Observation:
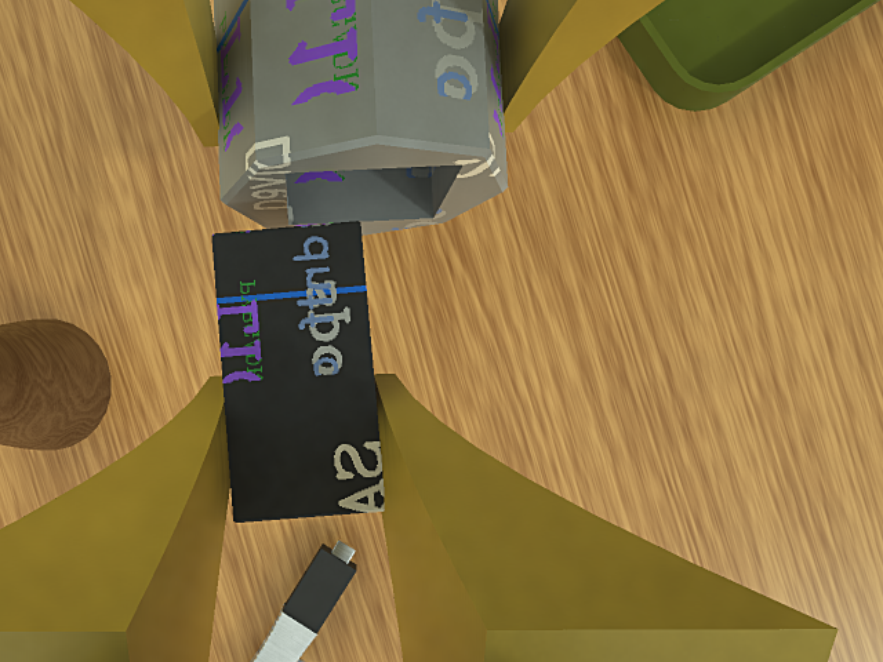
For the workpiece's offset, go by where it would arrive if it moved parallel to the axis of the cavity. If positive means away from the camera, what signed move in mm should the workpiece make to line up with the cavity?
+2.9 mm
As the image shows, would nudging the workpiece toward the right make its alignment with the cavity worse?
No
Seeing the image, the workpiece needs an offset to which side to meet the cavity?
The right
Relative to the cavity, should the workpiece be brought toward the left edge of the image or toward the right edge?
It should be brought toward the right edge.
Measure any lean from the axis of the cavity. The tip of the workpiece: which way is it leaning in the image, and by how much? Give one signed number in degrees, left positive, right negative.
2°
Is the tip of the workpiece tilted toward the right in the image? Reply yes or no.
no
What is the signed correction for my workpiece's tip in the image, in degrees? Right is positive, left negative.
2°
